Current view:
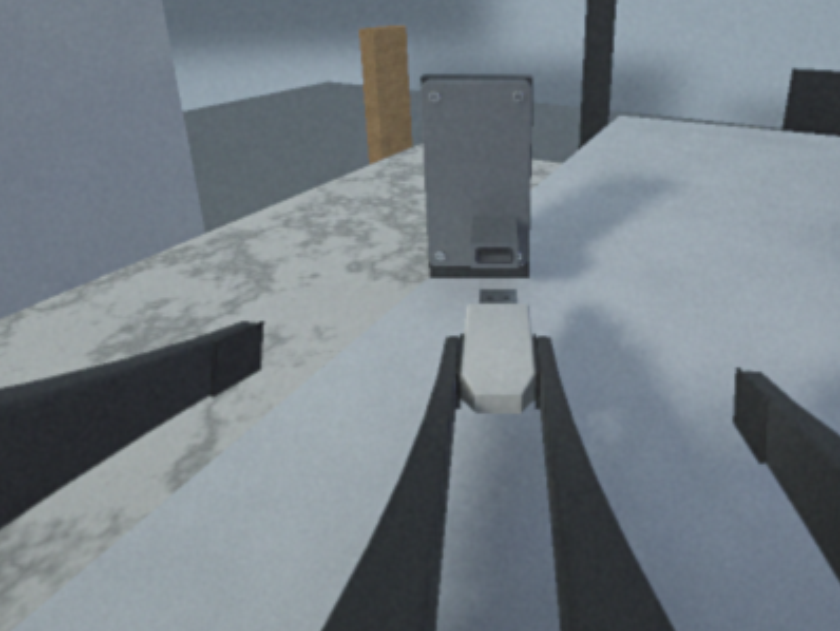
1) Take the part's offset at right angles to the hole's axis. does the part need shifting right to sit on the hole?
no
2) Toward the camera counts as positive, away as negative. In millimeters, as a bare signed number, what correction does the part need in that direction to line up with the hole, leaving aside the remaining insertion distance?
-2.7
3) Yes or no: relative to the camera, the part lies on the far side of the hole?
No
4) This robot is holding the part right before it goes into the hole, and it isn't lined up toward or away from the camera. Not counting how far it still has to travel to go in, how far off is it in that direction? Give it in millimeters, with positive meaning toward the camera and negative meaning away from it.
+2.7 mm
